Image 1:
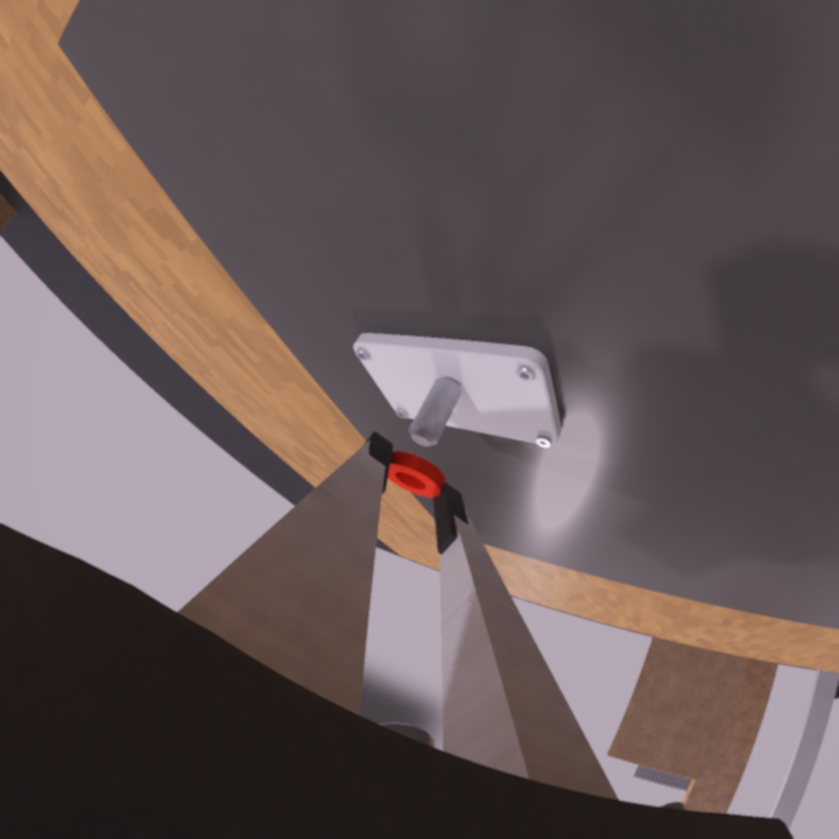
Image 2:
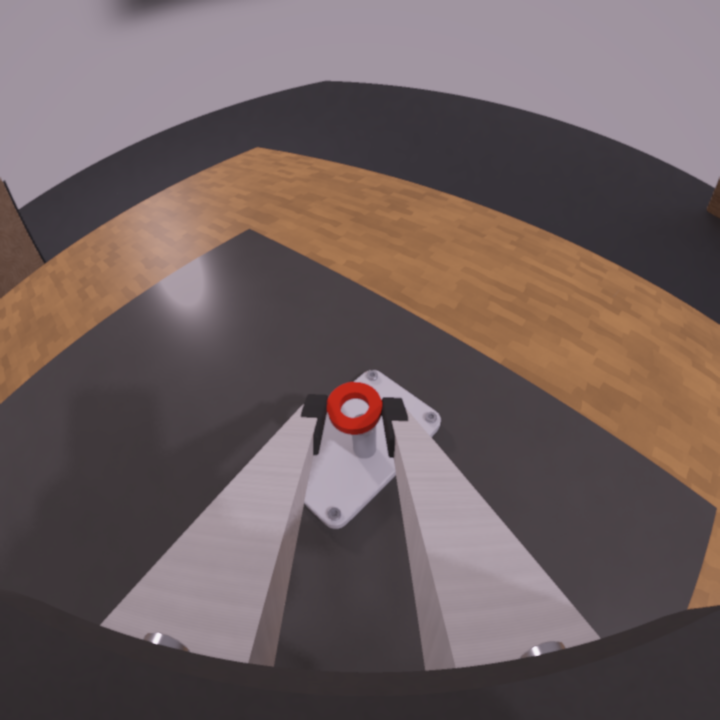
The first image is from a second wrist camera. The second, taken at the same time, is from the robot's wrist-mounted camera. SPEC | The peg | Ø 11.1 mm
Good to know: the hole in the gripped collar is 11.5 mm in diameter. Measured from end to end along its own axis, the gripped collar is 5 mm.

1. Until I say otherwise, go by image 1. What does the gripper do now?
Tilt the gripped collar's rear end 2° away from the viewer, pivoting on its leading end. Move the gripped collar 3.1 mm to the left. Then slide it straight on.
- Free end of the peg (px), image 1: (420, 440)
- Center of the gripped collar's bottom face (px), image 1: (416, 468)
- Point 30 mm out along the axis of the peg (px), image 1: (381, 515)
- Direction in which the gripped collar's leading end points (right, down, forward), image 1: [0.39, -0.81, 0.45]
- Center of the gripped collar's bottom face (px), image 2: (355, 411)
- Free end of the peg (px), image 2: (363, 421)
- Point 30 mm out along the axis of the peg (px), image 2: (360, 378)
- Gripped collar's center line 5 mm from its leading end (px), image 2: (354, 404)
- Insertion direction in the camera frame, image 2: [0.04, 0.64, 0.77]
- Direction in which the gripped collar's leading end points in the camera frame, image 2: [0.06, 0.60, 0.79]
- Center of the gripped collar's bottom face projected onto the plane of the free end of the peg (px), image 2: (356, 423)
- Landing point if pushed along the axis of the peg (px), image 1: (428, 444)
